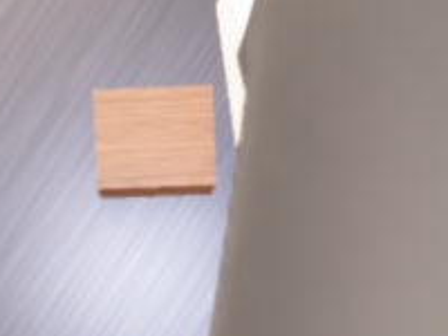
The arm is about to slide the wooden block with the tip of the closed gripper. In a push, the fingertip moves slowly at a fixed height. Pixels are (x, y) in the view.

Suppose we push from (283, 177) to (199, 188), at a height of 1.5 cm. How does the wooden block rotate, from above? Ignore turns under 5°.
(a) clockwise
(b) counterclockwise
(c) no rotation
a
